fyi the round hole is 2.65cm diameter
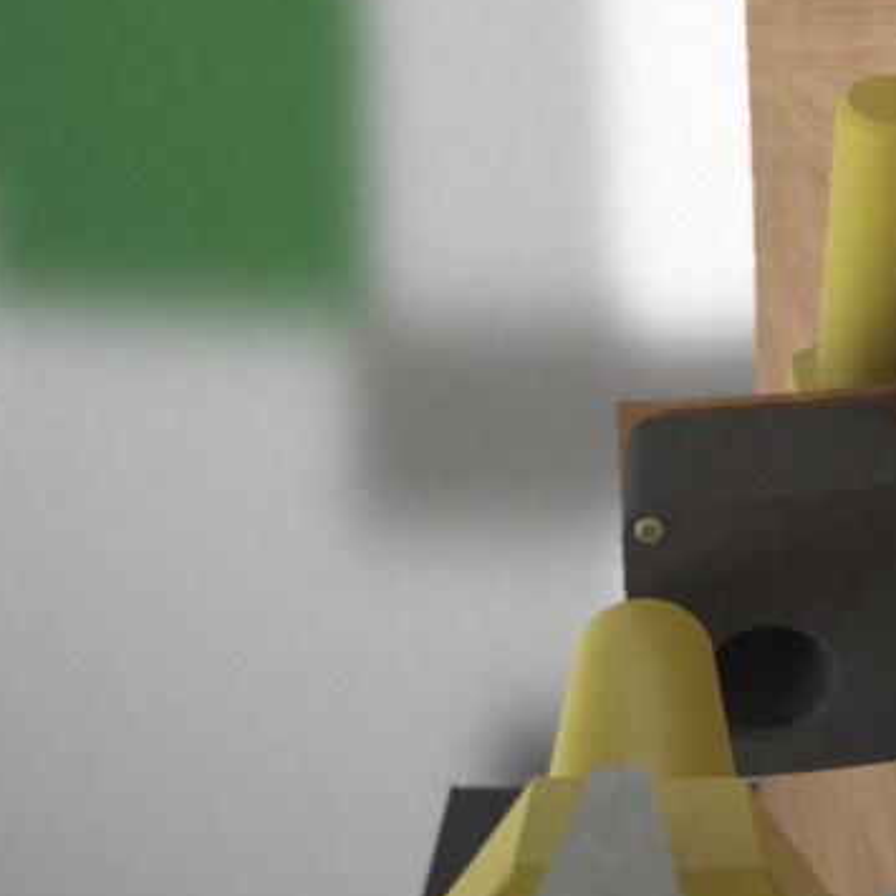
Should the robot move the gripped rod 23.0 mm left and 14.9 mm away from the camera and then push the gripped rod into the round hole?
No. That move goes the wrong way. Swing the gripped rod's back end 10° away from the camera, pivoting on its tip. Move the gripped rod 23.0 mm right and 14.9 mm away from the camera. Then slide it straight in.
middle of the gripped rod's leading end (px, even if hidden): [644, 656]
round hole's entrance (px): [767, 684]
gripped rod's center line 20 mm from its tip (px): [643, 693]
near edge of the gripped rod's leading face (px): [638, 605]
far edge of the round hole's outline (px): [771, 734]
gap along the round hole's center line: 8.0 mm
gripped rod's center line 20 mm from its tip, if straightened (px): [644, 709]
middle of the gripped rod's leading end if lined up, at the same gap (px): [771, 704]
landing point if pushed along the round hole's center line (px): [644, 637]
